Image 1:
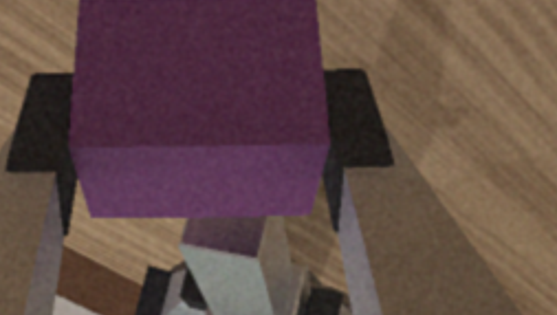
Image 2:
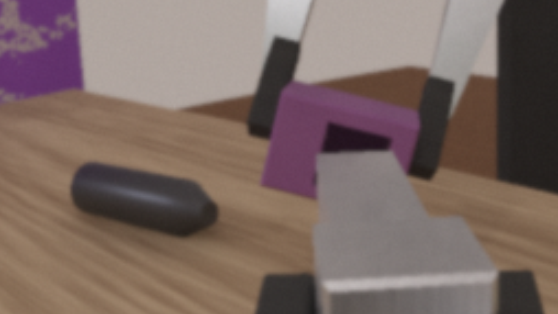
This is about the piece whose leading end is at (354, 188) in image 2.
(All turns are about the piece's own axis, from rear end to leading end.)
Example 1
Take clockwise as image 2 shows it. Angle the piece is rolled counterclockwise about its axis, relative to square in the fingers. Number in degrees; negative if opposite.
0
